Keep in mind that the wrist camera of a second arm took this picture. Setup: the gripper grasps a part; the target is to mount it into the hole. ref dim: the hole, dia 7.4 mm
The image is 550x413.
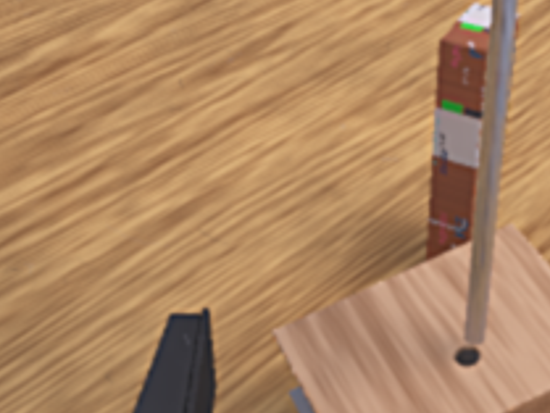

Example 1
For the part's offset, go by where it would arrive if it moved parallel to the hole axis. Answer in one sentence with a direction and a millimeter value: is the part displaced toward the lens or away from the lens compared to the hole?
It is displaced 2.3 mm away from the lens.
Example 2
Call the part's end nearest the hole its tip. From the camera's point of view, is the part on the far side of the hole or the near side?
The far side
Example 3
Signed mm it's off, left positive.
-2.6 mm
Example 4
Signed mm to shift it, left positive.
2.6 mm
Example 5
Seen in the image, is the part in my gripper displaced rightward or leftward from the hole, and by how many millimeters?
Rightward, 2.6 mm
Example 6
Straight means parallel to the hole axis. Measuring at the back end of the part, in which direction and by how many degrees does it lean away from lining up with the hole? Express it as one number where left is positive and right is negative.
-10.2°
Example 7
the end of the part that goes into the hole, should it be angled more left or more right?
right
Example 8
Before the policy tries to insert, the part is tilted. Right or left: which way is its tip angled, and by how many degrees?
Left, 10.2 degrees
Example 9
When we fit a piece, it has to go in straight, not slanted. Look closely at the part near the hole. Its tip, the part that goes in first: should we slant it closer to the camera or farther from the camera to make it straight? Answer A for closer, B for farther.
B
